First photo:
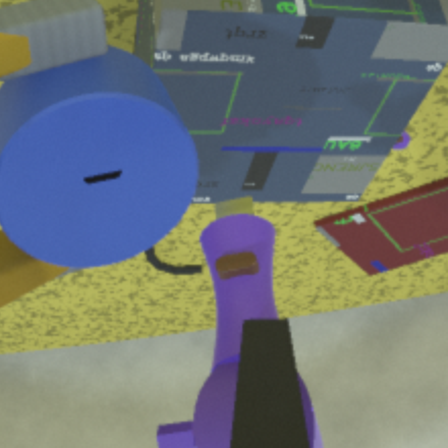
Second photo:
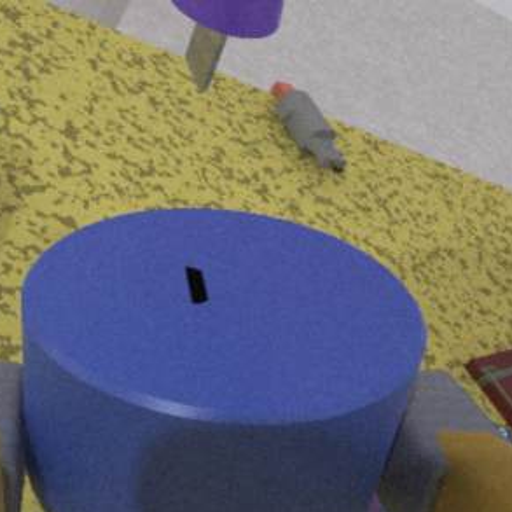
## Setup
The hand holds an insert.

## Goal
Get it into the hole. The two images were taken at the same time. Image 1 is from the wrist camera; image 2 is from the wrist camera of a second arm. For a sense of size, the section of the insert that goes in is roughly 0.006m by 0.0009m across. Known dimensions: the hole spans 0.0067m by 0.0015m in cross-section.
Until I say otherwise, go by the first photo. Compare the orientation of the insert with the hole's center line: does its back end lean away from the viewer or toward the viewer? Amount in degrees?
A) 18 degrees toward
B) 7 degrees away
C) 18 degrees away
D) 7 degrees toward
B
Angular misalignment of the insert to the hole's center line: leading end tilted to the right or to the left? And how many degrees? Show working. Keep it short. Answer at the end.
Leading end at [233, 201]
20 mm back along its center line: [245, 308]
If it were straight, that would be at [280, 285]
The difference has a component of 40.4 px to the left
At about 7.12 px/mm, that's 40.4 / 7.12 = 5.7 mm
Its back end leans asin(5.7 / 20) = 17° that way, so its leading end points to the right
Answer: 17 degrees right
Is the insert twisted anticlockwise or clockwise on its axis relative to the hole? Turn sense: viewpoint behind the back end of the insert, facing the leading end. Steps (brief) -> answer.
Across its leading end, its midline runs from [215, 204] to [251, 197]
Matched to the hole, that would run from [215, 201] to [252, 200]
So it's rolled about 13° anticlockwise
Answer: anticlockwise
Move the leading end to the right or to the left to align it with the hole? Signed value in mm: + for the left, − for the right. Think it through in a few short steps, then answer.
Leading end at [233, 201], hole at [102, 177]
Gap along the axis ≈ 12.4 mm
Pushed straight in, it lands at [209, 158]
Its miss has a component of 105.5 px to the right
Scale that way ≈ 5.97 px/mm
Offset = 105.5 / 5.97 = 17.7 mm
Answer: 17.7
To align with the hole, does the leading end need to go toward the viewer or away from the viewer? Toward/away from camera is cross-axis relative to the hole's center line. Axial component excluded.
toward
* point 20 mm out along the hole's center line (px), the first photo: [129, 255]
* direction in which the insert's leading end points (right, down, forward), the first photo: [-0.12, -0.74, 0.67]
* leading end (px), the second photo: [196, 75]
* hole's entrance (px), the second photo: [196, 284]
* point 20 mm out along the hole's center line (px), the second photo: [228, 44]
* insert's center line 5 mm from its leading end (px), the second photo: [214, 25]
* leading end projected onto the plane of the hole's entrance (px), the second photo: [183, 197]
